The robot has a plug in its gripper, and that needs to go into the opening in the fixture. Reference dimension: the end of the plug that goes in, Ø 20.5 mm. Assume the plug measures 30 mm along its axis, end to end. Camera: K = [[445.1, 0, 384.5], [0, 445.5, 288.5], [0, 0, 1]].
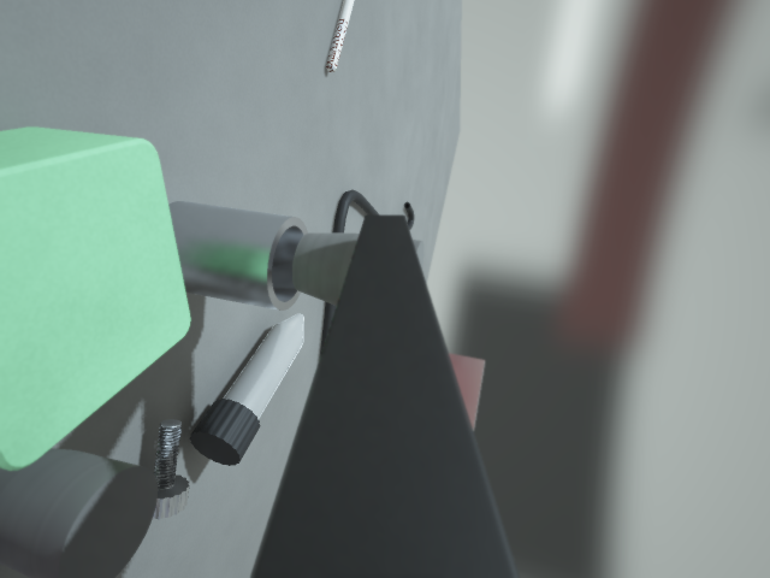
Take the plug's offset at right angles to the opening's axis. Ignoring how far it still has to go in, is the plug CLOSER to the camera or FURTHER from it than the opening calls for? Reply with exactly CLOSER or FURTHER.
CLOSER
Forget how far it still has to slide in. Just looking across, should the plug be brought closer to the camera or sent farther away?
farther away
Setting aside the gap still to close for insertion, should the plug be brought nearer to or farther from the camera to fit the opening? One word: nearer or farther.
farther
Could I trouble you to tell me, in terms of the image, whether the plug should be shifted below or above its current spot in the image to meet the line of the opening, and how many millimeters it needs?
Below, 1.2 mm
